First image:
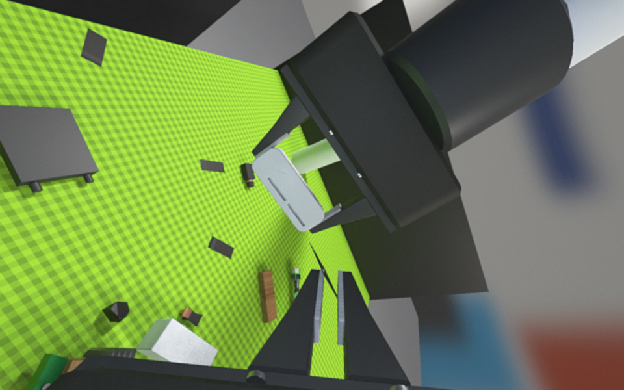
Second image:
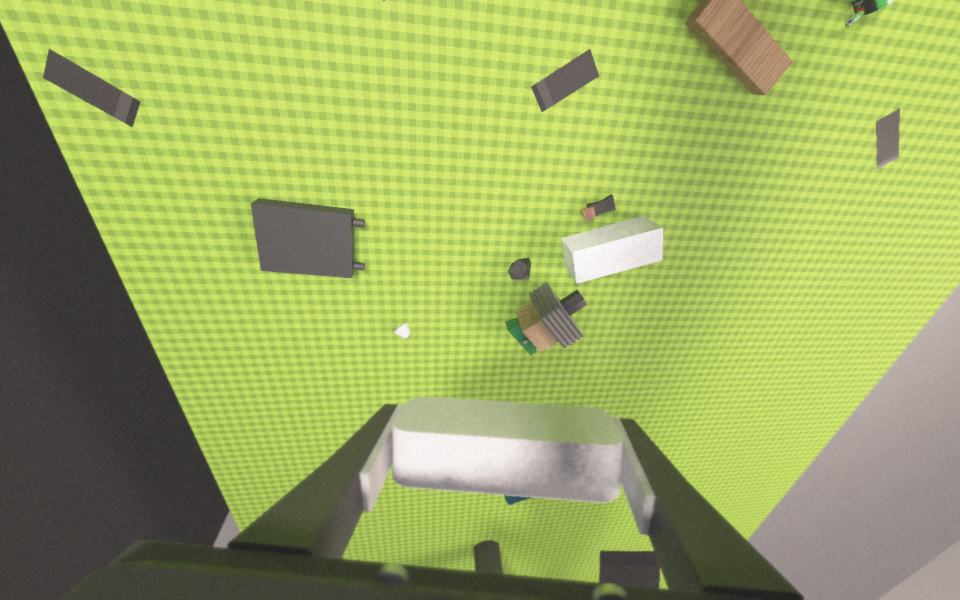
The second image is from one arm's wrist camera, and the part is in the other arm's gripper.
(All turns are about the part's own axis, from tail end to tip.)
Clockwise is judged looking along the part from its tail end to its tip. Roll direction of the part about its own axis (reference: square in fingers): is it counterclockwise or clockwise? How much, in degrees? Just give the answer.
30° counterclockwise
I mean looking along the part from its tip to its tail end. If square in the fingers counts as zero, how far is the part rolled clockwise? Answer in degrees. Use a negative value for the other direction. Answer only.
30
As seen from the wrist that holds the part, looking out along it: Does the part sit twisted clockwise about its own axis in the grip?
no
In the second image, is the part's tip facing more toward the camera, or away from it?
toward
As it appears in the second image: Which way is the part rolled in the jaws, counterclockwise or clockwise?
clockwise
